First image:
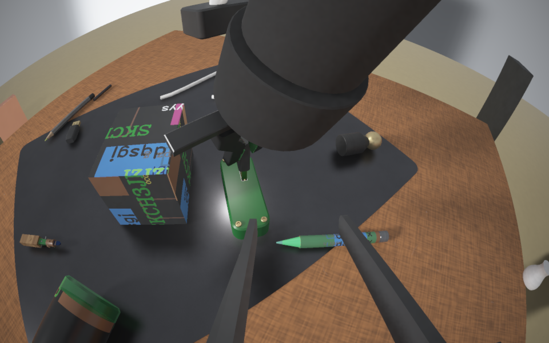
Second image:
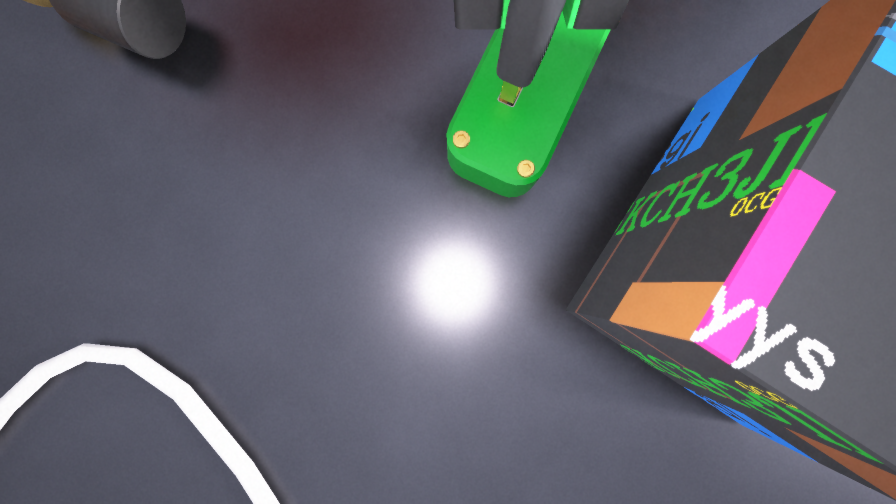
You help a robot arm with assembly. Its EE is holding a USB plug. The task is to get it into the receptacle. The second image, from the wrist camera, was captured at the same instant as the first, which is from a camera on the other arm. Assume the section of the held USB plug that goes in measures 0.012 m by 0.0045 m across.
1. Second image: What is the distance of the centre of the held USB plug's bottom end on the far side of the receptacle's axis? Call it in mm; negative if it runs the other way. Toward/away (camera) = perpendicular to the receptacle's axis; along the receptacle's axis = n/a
-0.1
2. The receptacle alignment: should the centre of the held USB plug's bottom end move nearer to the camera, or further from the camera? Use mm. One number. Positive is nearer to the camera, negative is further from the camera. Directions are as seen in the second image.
-0.1
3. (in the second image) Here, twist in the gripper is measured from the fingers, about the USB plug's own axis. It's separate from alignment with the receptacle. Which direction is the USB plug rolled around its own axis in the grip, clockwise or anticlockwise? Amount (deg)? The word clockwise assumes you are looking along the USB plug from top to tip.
clockwise, 25°
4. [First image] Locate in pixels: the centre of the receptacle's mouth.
[243, 175]
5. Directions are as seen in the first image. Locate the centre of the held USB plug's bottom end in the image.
[243, 174]
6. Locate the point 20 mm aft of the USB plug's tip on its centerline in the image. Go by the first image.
[243, 158]
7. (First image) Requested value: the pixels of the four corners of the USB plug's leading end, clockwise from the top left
[239, 169], [244, 169], [247, 179], [242, 179]
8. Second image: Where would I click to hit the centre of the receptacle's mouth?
[514, 85]
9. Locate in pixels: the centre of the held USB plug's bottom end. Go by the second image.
[514, 83]
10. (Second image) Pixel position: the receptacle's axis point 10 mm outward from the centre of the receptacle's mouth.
[519, 66]
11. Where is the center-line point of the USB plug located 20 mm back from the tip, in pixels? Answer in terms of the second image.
[527, 40]
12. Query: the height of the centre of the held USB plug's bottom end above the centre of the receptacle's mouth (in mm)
1.2 mm
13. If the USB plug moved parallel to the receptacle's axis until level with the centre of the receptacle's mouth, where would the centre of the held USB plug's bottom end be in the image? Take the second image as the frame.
[514, 85]
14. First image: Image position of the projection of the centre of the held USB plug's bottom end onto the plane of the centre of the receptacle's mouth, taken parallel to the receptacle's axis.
[243, 175]
